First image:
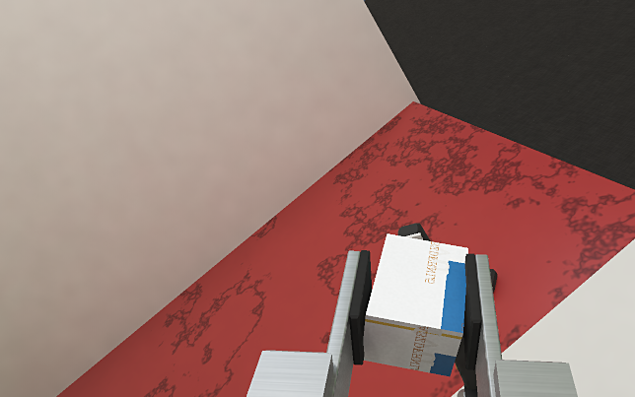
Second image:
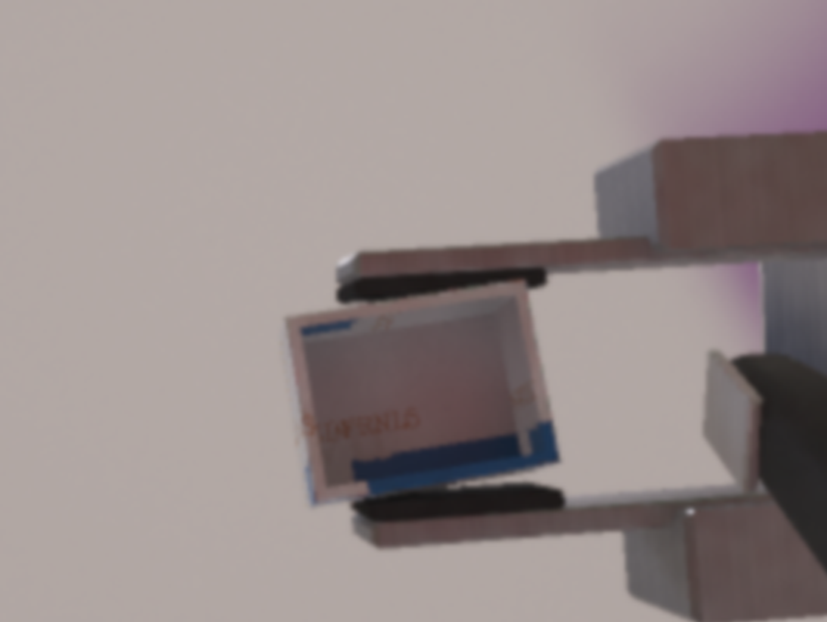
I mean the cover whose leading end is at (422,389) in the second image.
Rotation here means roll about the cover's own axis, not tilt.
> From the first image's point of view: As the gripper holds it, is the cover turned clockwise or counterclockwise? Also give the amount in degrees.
Clockwise, 5°
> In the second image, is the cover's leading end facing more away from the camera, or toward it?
Toward
